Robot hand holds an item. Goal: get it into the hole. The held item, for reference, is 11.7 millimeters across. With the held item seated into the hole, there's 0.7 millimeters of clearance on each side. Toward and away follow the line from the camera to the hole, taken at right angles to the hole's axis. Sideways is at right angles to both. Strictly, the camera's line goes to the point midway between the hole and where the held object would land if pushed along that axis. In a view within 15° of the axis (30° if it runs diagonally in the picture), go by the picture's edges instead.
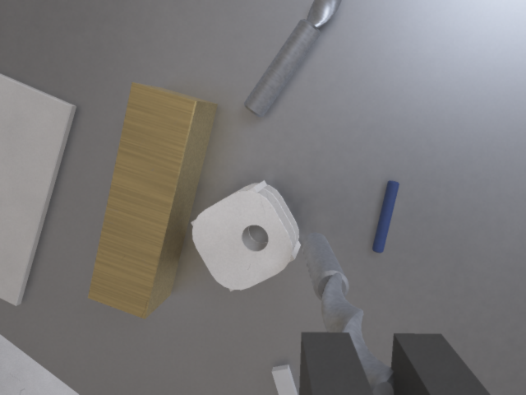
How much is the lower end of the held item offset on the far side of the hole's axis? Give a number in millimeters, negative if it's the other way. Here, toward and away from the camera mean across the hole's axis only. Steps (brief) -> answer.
Leading end at (314, 244), hole at (254, 238)
Gap along the axis ≈ 7.2 mm
Pushed straight in, it lands at (315, 240)
Its miss has a component of 28.9 px towards the camera
Scale that way ≈ 2.08 px/mm
Offset = 28.9 / 2.08 = 13.9 mm
Answer: -13.9

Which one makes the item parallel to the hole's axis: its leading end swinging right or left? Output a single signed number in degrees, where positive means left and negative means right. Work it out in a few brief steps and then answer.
Leading end at (314, 244)
50 mm back along its center line: (332, 289)
If it were straight, that would be at (302, 284)
The difference has a component of 28.2 px right
At about 3.08 px/mm, that's 28.2 / 3.08 = 9.2 mm
Its rear end leans asin(9.2 / 50) = 11° that way, so its leading end points left
Answer: -11
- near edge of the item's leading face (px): (319, 235)
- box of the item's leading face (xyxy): [304, 234, 325, 254]
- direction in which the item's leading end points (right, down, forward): [0.00, -0.19, 0.98]
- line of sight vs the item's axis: 18°
